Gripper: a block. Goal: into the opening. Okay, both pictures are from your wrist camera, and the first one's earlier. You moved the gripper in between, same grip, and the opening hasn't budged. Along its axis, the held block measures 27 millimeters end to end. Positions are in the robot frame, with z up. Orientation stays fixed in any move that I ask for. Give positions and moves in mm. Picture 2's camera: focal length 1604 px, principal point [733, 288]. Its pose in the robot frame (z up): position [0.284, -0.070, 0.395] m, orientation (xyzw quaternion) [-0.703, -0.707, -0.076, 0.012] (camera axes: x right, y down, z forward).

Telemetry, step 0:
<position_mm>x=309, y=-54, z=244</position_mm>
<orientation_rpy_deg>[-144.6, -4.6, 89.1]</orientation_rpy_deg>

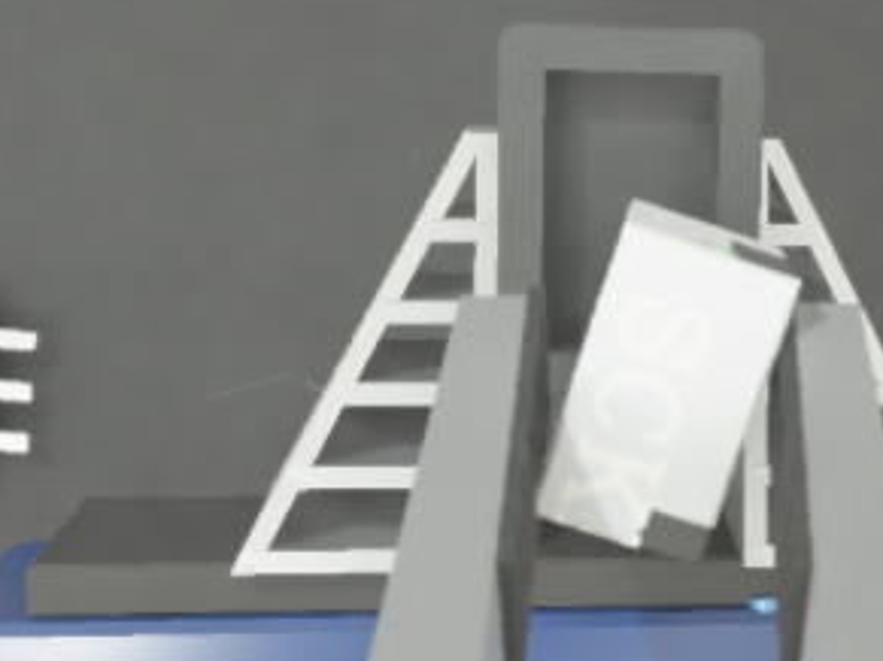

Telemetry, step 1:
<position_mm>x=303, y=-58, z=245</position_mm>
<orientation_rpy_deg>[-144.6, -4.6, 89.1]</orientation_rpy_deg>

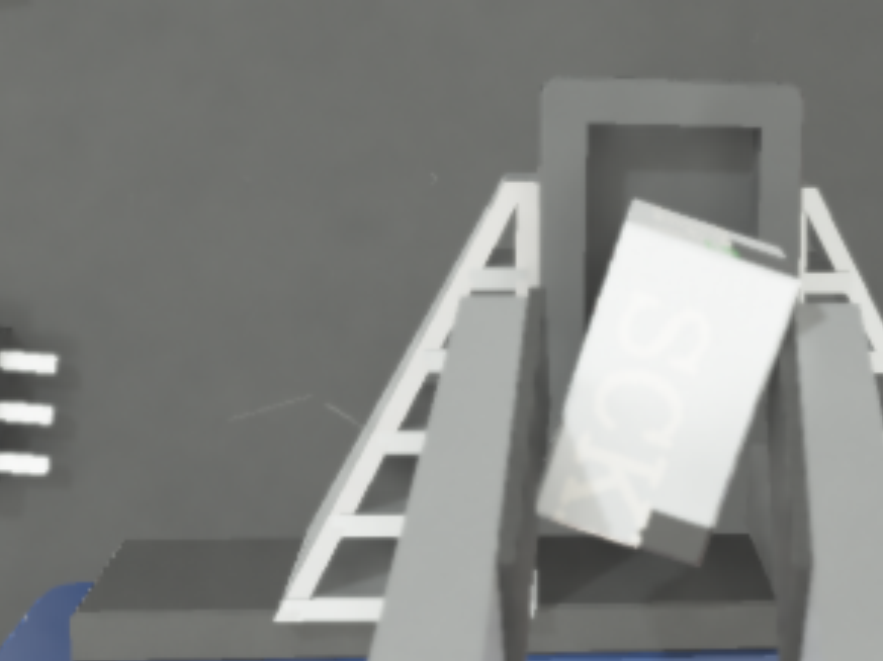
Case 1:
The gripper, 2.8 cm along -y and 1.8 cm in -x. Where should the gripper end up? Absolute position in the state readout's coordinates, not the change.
x=285, y=-86, z=245

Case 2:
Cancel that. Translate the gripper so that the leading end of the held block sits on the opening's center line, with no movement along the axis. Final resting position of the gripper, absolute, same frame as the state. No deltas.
x=295, y=-57, z=245

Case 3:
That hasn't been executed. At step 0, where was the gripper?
x=309, y=-54, z=244
